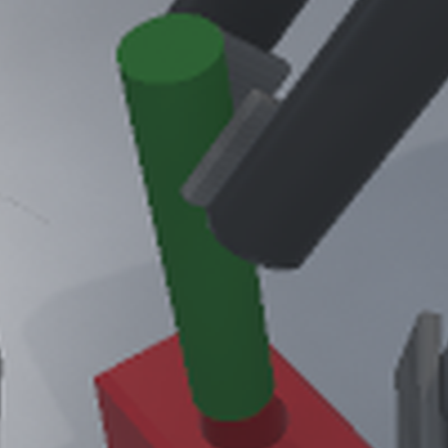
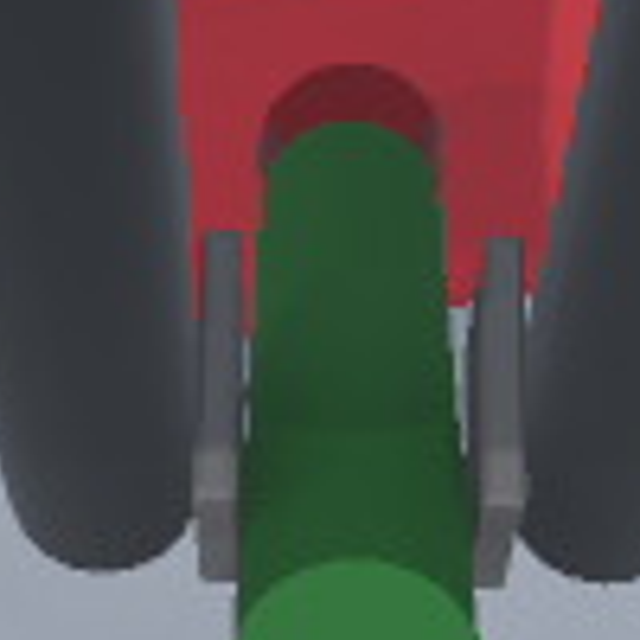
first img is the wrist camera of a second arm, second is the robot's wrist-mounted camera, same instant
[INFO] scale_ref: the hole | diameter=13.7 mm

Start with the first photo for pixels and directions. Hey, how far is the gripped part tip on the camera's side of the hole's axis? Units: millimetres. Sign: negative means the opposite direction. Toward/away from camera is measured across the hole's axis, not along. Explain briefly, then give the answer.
The first photo: tip at (232, 388), hole at (243, 419)
The second photo: tip at (349, 207), hole at (351, 156)
Let g be the gap along the axis, d the offset away from the first photo's camera, and s the offset to the right in the first photo
s ≈ -1.2 mm
In the first photo it looks 4.8 mm out along the axis: 0.64 g + 0.76 d = 4.8
In the second photo it looks -0.3 mm across the axis (right is positive): -0.92 d + 0.4 s = -0.3
Solving: g = 7.7 mm, d = -0.2 mm
=> 0.2
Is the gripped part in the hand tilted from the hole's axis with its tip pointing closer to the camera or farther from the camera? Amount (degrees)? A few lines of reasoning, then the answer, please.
Tip at (232, 388)
50 mm back along its center line: (184, 126)
If it were straight, that would be at (209, 118)
The difference has a component of 5.3 px closer to the camera
At about 5.28 px/mm, that's 5.3 / 5.28 = 1.0 mm
Its rear end leans asin(1.0 / 50) = 1° that way, so its tip points farther from the camera
=> Farther, 1°
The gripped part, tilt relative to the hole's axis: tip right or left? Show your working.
Tip at (232, 388)
50 mm back along its center line: (184, 126)
If it were straight, that would be at (209, 118)
The difference has a component of 25.3 px left
At about 8.19 px/mm, that's 25.3 / 8.19 = 3.1 mm
Its rear end leans asin(3.1 / 50) = 4° that way, so its tip points right
=> Right
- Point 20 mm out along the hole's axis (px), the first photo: (236, 329)
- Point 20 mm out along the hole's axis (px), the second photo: (354, 247)
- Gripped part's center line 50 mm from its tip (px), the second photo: (354, 555)
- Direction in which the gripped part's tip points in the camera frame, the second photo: [0.00, -0.49, 0.87]
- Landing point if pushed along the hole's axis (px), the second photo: (348, 173)
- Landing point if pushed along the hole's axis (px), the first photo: (235, 421)
